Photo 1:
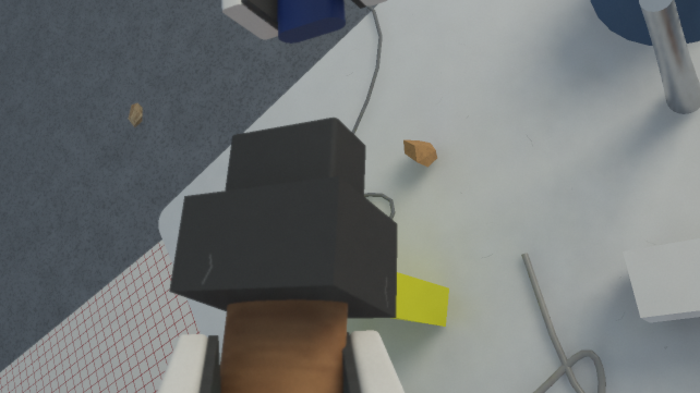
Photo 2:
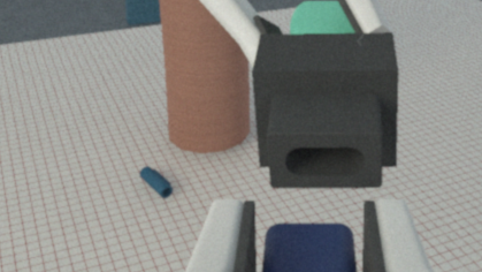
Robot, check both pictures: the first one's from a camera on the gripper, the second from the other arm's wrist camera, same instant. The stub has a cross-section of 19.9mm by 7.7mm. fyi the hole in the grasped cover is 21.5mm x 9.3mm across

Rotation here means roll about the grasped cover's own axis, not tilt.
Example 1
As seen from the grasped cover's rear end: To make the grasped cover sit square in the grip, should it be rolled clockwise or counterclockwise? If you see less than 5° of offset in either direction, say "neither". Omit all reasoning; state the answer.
clockwise
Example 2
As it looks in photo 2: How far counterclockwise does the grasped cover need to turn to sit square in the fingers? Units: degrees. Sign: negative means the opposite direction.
+30
